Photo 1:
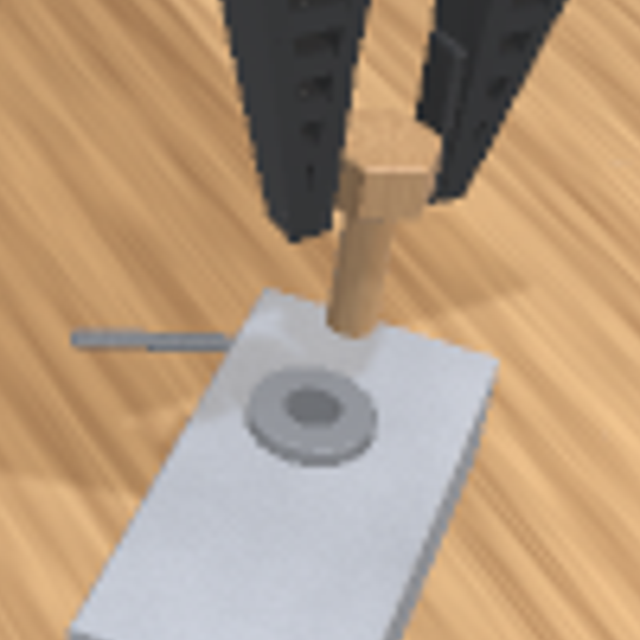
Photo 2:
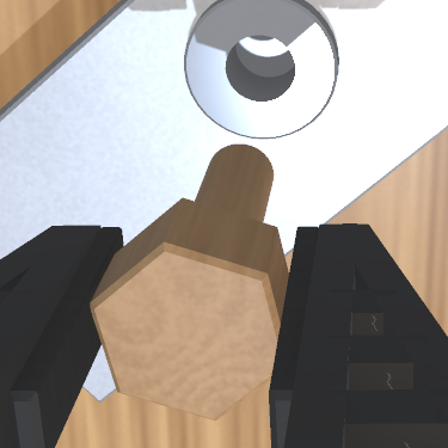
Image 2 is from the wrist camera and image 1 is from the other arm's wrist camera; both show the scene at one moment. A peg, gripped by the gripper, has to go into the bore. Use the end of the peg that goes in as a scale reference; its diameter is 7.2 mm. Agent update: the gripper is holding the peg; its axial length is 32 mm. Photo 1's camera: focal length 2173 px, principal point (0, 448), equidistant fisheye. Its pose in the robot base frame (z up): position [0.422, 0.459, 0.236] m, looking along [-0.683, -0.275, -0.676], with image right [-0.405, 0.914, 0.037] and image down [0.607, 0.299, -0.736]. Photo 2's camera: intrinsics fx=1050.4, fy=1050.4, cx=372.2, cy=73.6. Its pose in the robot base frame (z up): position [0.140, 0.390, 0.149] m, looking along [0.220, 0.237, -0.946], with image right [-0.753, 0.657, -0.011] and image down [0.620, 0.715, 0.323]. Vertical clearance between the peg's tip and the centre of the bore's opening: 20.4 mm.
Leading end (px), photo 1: (350, 321)
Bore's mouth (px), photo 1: (313, 407)
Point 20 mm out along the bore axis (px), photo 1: (331, 302)
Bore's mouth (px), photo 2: (260, 68)
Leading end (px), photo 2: (240, 174)
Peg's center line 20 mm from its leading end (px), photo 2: (212, 265)
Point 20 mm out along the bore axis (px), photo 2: (239, 128)
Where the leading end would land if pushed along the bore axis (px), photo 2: (261, 107)
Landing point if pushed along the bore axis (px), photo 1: (331, 428)
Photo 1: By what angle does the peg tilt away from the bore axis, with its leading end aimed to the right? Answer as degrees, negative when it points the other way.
0
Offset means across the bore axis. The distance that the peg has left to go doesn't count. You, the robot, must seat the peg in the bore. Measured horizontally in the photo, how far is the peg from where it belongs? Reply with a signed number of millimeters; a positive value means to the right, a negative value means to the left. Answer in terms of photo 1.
+3.2 mm
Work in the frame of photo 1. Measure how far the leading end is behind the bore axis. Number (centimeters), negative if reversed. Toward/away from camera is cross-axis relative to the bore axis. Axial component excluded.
-0.41
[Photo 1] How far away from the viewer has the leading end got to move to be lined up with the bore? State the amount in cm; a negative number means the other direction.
0.41
